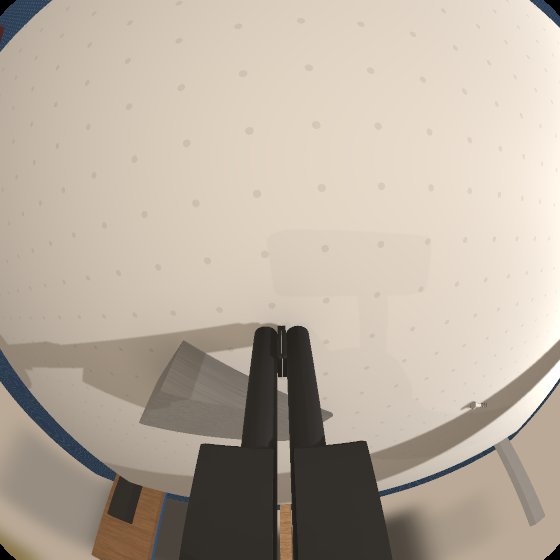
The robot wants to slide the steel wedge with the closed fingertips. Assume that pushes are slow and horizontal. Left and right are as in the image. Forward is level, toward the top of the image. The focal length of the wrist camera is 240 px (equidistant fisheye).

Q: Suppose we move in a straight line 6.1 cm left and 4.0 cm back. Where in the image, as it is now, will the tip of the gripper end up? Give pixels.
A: (183, 382)

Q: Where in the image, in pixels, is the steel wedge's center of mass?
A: (222, 407)

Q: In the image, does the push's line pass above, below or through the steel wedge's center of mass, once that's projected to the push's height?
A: Above it

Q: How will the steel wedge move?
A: It slides, and turns counterclockwise by about 35° (seen from above).

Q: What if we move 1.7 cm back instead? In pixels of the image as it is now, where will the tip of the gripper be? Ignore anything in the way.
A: (281, 361)

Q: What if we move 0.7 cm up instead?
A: (281, 345)

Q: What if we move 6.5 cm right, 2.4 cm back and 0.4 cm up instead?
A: (393, 366)
